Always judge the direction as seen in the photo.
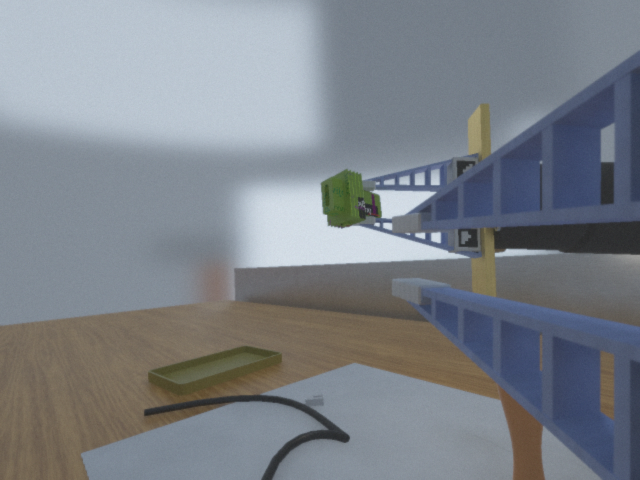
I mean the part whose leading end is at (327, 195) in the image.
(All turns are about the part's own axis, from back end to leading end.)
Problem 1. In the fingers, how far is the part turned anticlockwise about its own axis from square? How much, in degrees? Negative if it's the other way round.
+9
